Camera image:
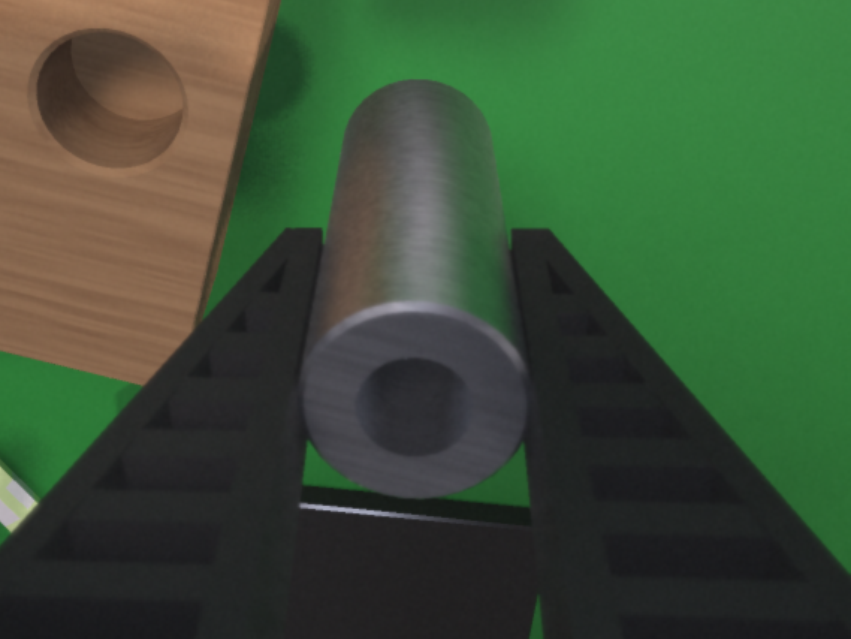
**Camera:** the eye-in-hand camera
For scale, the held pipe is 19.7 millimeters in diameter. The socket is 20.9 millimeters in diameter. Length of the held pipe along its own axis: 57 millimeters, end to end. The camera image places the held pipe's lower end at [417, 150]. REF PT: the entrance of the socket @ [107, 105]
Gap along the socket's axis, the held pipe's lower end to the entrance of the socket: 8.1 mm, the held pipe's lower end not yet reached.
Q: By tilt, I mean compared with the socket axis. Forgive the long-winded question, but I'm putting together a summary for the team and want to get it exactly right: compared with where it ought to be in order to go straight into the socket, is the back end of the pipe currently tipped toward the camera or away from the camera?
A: Toward
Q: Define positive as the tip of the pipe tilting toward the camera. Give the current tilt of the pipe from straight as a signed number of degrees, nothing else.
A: -4
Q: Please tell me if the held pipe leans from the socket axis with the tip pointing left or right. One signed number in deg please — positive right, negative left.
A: 1
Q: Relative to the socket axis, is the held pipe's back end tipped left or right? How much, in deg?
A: 1 degree left
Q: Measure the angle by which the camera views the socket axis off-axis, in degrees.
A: 29
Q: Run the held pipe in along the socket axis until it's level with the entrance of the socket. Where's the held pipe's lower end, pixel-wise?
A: [417, 124]
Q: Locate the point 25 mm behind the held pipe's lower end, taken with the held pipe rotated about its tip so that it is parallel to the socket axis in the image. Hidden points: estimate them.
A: [415, 250]
